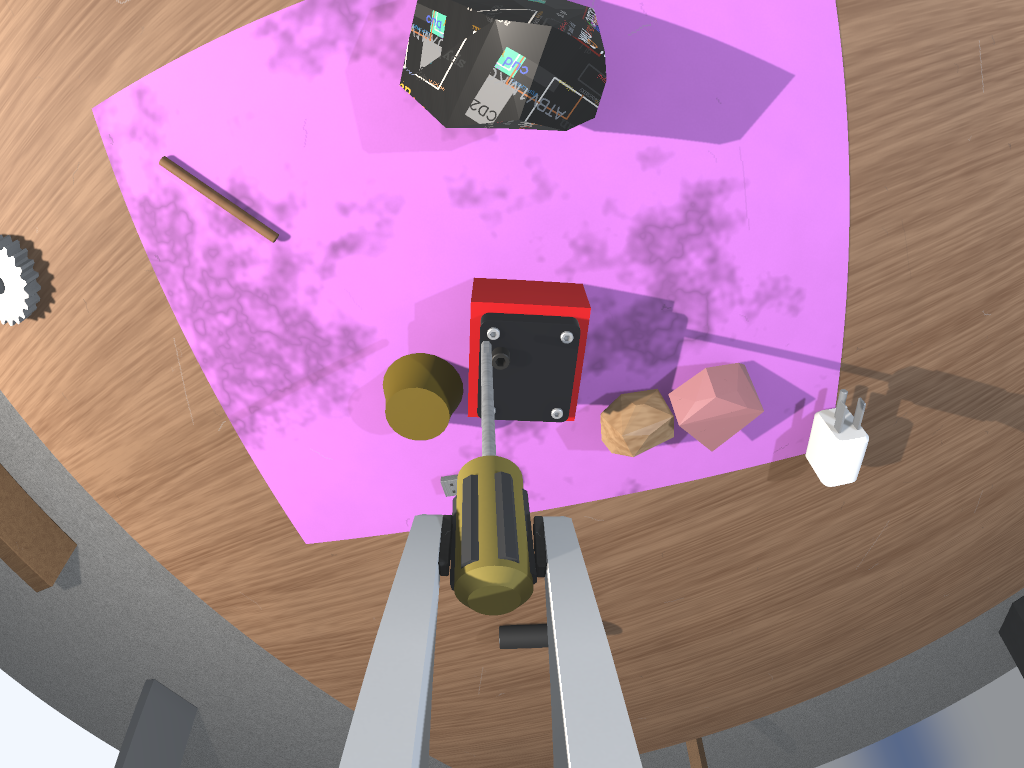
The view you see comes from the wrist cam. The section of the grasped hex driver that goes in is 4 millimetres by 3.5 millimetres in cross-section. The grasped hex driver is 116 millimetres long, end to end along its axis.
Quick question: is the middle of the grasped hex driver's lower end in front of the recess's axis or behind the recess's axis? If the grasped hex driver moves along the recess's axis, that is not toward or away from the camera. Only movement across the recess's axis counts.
In front
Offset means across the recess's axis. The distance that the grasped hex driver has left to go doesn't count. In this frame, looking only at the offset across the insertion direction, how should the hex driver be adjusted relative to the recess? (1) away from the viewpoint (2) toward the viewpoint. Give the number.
1
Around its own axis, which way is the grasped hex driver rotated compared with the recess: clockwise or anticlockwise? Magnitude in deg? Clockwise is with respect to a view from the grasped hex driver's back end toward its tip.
Hard to tell from this view: somewhere between 16 degrees clockwise and 12 degrees anticlockwise. I'd look again from closer, or from another side.
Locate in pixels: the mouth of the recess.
[500, 362]
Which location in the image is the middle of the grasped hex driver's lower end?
[486, 344]
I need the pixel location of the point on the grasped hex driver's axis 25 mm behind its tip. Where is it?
[486, 379]
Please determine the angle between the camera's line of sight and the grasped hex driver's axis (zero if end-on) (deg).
28 degrees
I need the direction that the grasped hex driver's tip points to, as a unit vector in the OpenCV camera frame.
[-0.05, -0.54, 0.84]
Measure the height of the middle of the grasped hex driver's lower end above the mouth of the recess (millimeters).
6.5 mm
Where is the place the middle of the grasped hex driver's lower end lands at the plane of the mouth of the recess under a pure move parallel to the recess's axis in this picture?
[486, 336]
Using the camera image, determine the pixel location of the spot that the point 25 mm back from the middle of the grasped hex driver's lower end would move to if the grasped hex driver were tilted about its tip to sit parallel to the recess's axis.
[484, 379]
